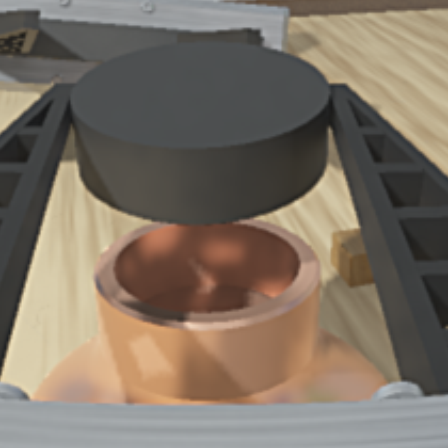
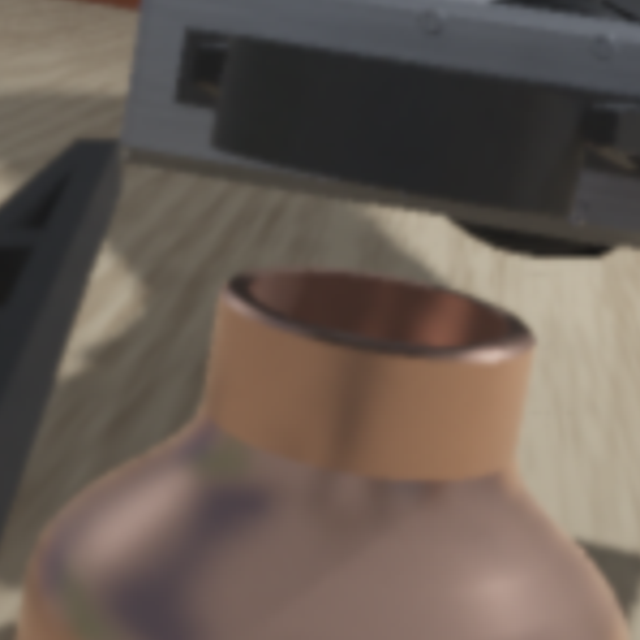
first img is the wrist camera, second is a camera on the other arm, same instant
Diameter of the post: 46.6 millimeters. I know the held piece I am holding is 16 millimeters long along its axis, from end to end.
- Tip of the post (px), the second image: (380, 306)
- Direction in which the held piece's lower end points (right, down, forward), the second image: [-0.19, 0.98, 0.02]
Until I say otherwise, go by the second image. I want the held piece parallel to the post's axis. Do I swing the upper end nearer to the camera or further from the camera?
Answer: Nearer
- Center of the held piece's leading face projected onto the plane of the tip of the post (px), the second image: (367, 318)
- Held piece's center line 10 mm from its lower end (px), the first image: (200, 113)
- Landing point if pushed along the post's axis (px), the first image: (205, 242)
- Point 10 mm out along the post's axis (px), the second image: (391, 238)
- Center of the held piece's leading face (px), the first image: (202, 157)
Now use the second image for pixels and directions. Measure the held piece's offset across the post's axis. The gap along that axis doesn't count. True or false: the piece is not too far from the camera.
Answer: True
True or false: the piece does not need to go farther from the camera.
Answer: False
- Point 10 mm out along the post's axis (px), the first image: (205, 219)
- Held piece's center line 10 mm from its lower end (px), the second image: (404, 109)
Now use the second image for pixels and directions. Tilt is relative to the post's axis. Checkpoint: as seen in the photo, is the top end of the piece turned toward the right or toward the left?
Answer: right
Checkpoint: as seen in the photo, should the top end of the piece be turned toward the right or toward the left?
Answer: left
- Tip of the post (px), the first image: (206, 262)
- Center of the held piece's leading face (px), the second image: (390, 181)
